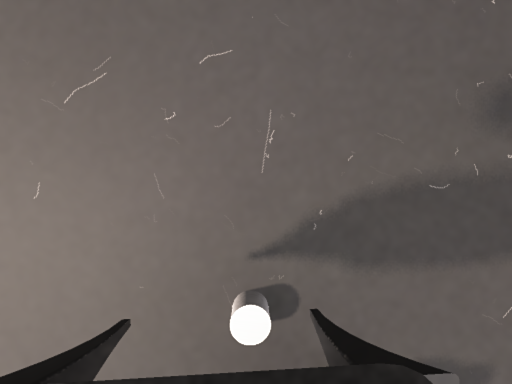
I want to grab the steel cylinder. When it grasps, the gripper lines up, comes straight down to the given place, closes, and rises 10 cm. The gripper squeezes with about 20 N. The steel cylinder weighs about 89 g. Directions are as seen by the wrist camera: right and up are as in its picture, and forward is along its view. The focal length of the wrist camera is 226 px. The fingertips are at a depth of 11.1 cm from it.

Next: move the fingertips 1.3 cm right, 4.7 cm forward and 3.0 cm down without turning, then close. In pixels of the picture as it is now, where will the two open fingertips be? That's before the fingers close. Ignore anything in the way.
[187, 326] and [312, 319]

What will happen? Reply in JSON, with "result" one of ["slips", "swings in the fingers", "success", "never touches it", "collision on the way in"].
{"result": "success"}

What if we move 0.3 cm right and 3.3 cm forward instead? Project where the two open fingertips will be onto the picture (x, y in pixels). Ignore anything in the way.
[163, 292] and [301, 285]

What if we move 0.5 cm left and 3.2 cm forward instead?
[151, 292] and [290, 285]

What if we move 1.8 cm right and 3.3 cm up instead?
[166, 254] and [345, 245]

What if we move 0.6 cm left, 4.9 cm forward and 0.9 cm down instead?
[160, 295] and [285, 288]

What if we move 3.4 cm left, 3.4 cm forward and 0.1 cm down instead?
[107, 293] and [244, 286]

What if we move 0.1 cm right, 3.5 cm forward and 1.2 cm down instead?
[163, 308] and [298, 301]

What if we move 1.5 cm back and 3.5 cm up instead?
[110, 259] and [318, 249]
